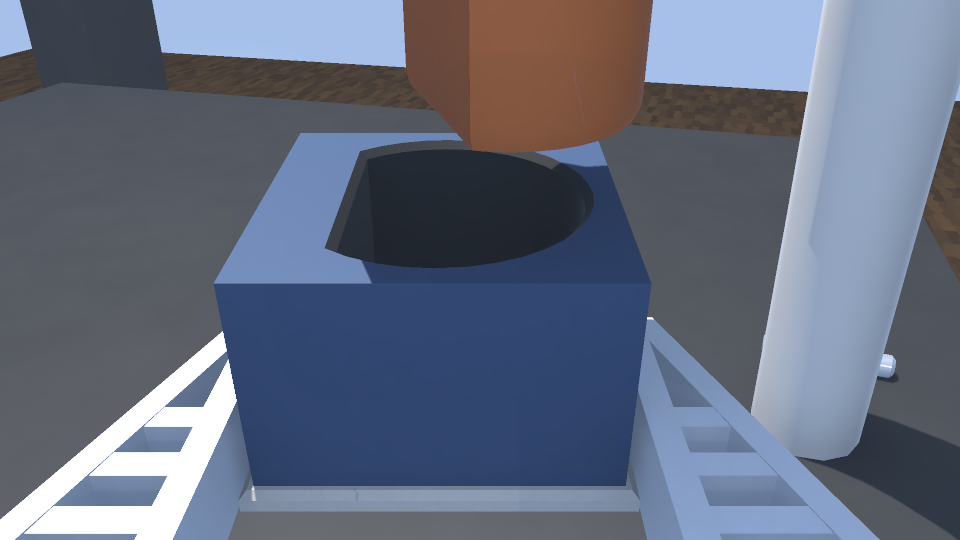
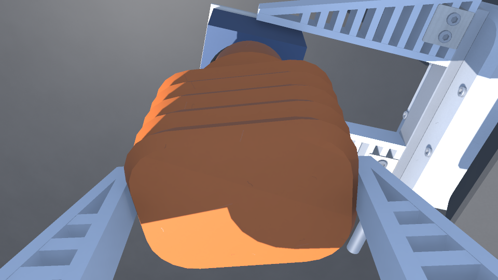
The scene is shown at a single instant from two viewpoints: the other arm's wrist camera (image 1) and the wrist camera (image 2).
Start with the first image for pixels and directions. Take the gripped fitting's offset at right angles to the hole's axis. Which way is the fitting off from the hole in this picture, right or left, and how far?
Right, 7.8 mm
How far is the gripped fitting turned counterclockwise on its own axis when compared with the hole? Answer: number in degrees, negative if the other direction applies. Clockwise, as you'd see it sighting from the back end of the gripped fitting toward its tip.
+19
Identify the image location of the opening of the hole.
x=441, y=193
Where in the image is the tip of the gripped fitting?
x=507, y=106
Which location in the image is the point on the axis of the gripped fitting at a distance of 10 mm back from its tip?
x=508, y=18
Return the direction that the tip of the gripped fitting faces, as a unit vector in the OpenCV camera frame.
[0.00, 0.87, 0.50]
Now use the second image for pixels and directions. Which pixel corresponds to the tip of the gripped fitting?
x=248, y=75
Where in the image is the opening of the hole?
x=246, y=82
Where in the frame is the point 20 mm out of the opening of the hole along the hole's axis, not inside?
x=245, y=102
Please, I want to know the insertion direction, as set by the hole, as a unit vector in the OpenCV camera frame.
[0.01, -0.53, 0.85]
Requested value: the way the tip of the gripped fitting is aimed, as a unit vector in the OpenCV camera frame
[0.01, -0.53, 0.85]
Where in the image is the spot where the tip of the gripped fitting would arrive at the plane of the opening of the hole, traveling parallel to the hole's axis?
x=249, y=65
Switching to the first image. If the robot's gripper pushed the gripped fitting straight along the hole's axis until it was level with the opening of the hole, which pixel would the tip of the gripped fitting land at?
x=505, y=190
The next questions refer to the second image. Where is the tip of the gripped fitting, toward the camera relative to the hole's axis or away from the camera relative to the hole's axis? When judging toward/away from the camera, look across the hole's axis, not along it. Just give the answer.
Toward
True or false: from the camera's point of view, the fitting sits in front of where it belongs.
True
